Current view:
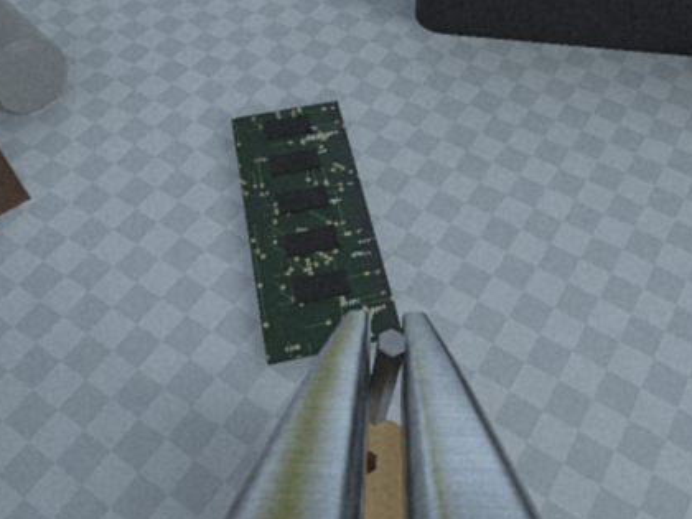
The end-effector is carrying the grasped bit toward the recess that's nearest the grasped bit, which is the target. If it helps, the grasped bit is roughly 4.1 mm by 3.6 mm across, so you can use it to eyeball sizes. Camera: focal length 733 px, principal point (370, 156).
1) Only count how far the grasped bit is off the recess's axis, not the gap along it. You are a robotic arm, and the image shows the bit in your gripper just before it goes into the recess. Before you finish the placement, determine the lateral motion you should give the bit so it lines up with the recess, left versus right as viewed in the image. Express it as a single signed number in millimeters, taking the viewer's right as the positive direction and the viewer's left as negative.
-2.0 mm
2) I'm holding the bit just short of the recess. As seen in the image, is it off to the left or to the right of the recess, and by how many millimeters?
To the right, 2.0 mm
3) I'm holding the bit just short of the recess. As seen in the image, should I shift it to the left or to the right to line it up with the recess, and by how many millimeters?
To the left, 2.0 mm
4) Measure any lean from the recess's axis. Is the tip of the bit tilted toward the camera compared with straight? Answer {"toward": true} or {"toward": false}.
{"toward": false}
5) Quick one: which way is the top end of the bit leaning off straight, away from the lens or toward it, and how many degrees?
Toward the lens, 4°
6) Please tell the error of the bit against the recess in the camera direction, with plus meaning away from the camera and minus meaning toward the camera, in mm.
+2.2 mm
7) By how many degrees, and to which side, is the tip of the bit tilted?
5° to the left
